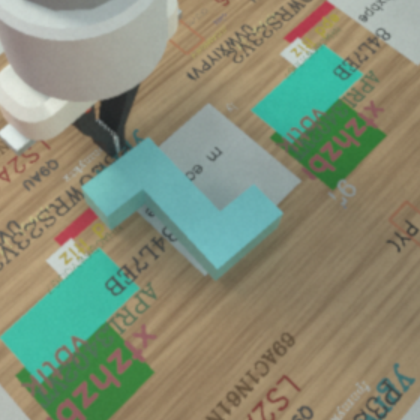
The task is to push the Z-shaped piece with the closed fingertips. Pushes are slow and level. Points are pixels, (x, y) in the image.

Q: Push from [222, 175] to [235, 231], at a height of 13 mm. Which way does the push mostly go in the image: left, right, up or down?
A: down

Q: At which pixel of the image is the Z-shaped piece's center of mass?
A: [181, 207]

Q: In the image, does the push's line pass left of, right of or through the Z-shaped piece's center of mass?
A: Right of it

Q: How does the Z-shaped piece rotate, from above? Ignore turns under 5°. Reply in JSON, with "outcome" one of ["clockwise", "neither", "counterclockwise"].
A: {"outcome": "clockwise"}
